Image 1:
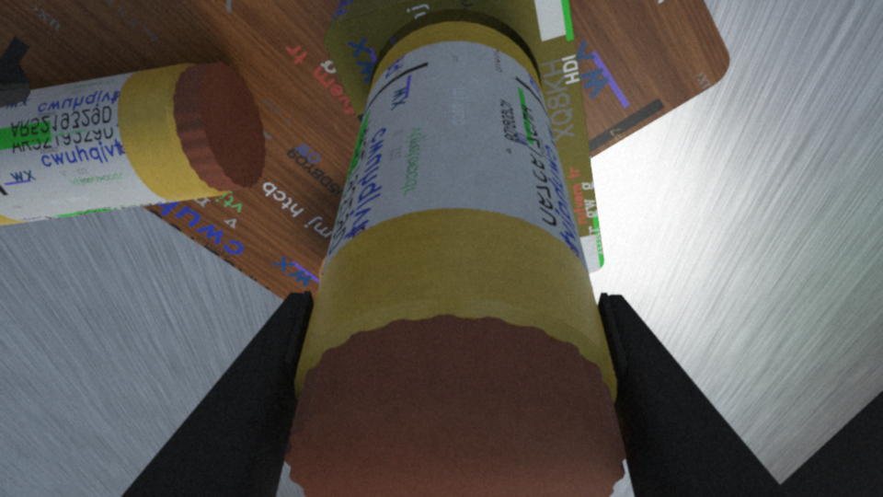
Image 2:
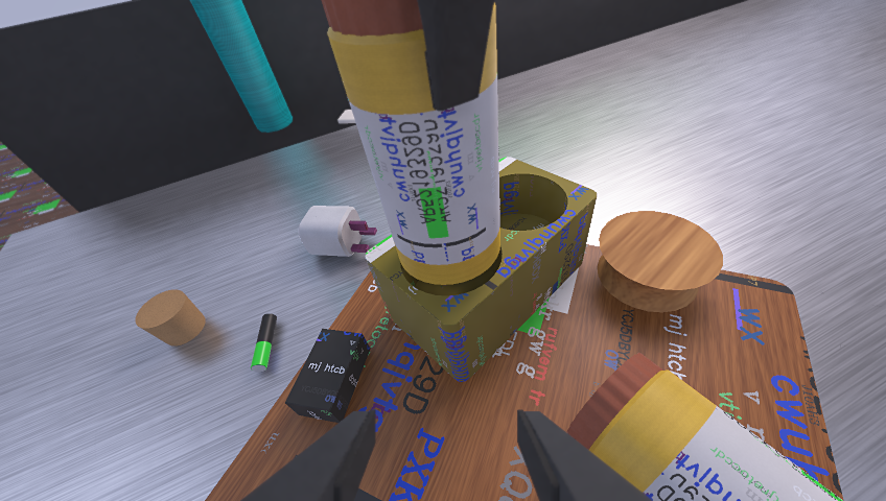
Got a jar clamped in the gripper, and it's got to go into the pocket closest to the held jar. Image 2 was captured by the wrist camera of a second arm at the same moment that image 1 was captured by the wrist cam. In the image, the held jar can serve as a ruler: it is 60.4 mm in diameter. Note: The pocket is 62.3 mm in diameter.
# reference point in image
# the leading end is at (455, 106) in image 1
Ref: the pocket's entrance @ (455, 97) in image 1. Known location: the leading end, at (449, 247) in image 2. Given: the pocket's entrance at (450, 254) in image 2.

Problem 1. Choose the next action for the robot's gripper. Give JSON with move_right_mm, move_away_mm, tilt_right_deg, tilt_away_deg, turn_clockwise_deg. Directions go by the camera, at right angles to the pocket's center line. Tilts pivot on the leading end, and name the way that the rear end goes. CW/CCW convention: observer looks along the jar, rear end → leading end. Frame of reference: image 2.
{"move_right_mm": 0.0, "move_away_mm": 0.0, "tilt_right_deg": 0, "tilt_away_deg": 0, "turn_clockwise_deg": 0}
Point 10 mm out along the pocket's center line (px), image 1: (455, 111)
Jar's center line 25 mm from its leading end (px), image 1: (455, 143)
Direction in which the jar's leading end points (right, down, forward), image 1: [0.02, -0.68, 0.74]
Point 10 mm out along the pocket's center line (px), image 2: (448, 243)
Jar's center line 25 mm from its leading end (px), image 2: (443, 215)
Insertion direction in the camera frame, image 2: [0.12, 0.69, 0.72]
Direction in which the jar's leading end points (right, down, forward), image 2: [0.12, 0.69, 0.72]
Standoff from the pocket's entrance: 6.6 mm
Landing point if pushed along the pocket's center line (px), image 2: (450, 254)
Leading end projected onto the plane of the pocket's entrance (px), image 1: (455, 97)
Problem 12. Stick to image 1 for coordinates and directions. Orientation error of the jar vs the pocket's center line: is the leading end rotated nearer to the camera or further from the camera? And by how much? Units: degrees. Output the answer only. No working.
0°
